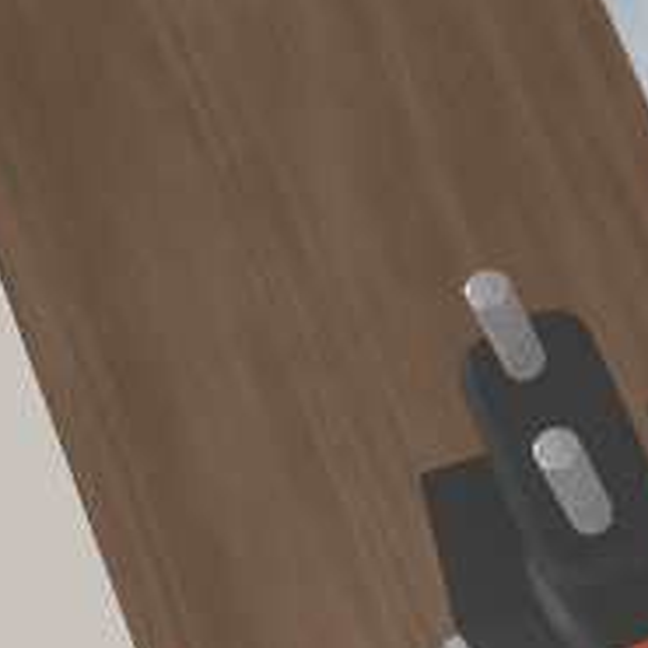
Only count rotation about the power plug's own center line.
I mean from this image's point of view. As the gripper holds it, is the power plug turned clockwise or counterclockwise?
counterclockwise
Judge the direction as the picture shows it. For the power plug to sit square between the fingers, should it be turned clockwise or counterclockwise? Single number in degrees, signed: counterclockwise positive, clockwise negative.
-7
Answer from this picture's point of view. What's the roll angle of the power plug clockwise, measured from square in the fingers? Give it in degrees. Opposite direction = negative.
-7
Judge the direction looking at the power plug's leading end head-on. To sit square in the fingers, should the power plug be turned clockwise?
yes
